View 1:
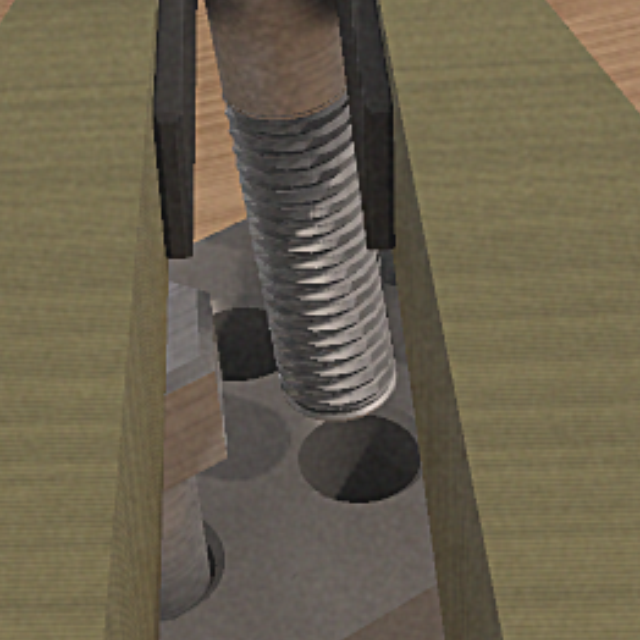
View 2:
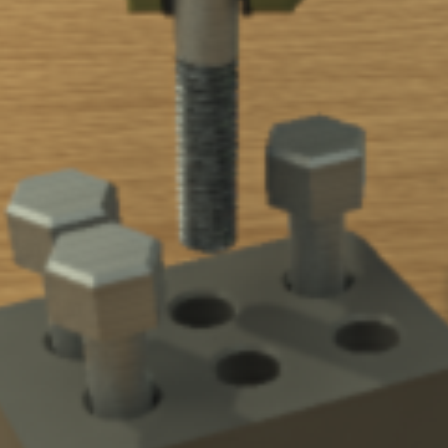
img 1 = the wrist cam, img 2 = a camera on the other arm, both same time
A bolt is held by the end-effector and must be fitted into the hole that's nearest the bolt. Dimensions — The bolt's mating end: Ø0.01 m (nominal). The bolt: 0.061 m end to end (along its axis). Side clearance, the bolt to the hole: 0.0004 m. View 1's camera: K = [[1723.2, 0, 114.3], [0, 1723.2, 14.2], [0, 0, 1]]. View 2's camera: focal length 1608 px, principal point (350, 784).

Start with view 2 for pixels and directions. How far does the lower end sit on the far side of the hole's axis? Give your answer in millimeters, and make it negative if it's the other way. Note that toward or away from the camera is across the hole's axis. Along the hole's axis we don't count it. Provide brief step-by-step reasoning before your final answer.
View 2: lower end at (208, 239), hole at (202, 308)
View 1: lower end at (339, 382), hole at (358, 449)
Let g be the gap along the axis, d the offset away from view 2's camera, and s the offset to the right in view 2
s ≈ 1.8 mm
In view 2 it looks 10.8 mm out along the axis: 0.86 g + 0.51 d = 10.8
In view 1 it looks 5.5 mm out along the axis: 0.71 g - 0.68 d - 0.16 s = 5.5
Solving: g = 10.9 mm, d = 2.8 mm
=> +2.8
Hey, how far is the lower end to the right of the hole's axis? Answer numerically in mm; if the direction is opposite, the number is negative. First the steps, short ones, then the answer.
Lower end at (208, 239), hole at (202, 308)
Gap along the axis ≈ 10.8 mm
Pushed straight in, it lands at (212, 299)
Its miss has a component of 10.5 px to the right
Scale that way ≈ 5.92 px/mm
Offset = 10.5 / 5.92 = 1.8 mm
=> +1.8
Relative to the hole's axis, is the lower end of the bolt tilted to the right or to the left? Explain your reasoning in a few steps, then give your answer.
Lower end at (208, 239)
30 mm back along its center line: (206, 55)
If it were straight, that would be at (194, 55)
The difference has a component of 12.4 px to the right
At about 6.62 px/mm, that's 12.4 / 6.62 = 1.9 mm
Its top leans asin(1.9 / 30) = 4° that way, so its lower end points to the left
=> Left
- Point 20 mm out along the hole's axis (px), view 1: (342, 272)
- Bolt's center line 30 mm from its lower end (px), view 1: (287, 86)
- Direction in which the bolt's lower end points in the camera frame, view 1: [0.19, 0.84, 0.50]
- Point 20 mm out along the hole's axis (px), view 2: (193, 195)
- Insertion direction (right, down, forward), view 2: [0.00, 0.68, 0.73]
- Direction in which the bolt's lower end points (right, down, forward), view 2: [-0.06, 0.69, 0.73]
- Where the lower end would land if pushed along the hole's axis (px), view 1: (347, 476)
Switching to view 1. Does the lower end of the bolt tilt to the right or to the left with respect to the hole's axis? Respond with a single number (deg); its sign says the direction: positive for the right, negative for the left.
+3
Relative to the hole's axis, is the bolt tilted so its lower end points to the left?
No
